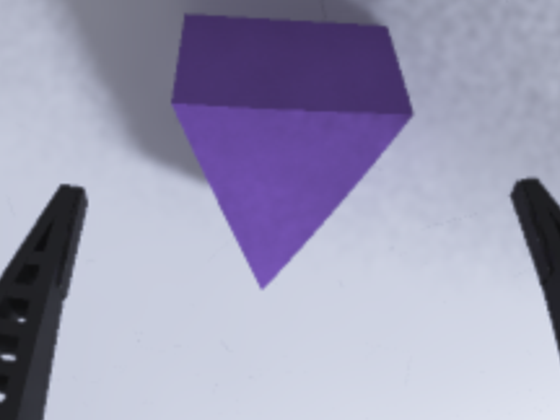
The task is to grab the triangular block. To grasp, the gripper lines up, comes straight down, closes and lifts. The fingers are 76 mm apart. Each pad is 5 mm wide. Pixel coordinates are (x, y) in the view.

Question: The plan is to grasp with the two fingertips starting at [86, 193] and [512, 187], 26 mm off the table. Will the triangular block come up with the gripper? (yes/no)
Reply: no
